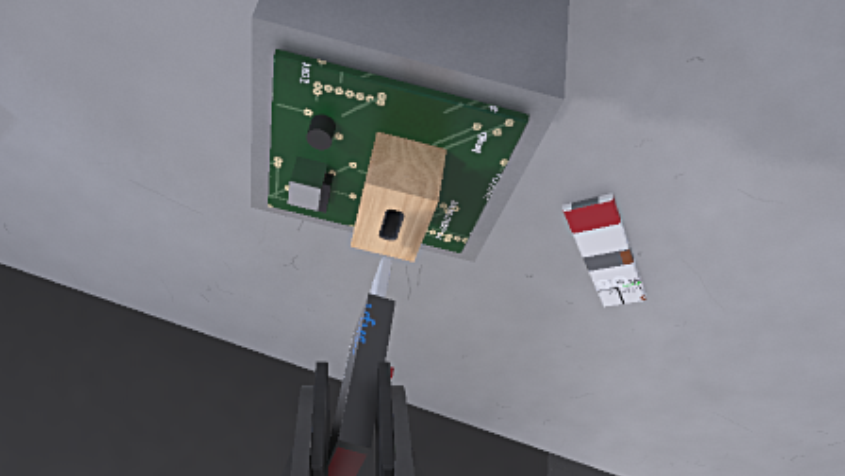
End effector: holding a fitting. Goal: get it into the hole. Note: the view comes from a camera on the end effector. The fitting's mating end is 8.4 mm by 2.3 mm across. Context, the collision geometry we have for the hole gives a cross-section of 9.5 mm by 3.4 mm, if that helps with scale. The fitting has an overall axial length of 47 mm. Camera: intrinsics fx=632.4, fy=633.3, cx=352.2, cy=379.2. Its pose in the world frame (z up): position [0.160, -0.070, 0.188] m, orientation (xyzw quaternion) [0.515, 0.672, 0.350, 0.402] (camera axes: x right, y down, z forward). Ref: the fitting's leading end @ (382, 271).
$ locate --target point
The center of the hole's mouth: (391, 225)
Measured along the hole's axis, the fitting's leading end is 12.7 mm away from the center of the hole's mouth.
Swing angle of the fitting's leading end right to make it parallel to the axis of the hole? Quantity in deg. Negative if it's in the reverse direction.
0
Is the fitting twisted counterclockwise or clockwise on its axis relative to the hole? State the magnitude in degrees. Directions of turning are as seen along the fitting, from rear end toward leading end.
3° clockwise
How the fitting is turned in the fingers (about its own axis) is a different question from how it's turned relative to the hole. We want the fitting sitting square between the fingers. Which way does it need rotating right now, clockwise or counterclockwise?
It needs rotating counterclockwise, by 14°.
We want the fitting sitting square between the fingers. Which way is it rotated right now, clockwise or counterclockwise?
Right now it's rotated clockwise, by 14°.
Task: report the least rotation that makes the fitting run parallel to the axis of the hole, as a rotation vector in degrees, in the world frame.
[-1, 11, 0]
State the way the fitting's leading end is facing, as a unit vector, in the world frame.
[0.19, 0.01, -0.98]
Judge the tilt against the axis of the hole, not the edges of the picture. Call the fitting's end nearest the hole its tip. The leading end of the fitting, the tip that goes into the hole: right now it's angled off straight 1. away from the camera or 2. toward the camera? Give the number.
1
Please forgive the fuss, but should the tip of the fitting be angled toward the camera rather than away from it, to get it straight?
Yes
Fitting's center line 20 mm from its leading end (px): (368, 342)
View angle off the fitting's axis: 43°
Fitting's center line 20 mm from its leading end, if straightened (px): (366, 353)
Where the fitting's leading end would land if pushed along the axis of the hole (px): (391, 224)
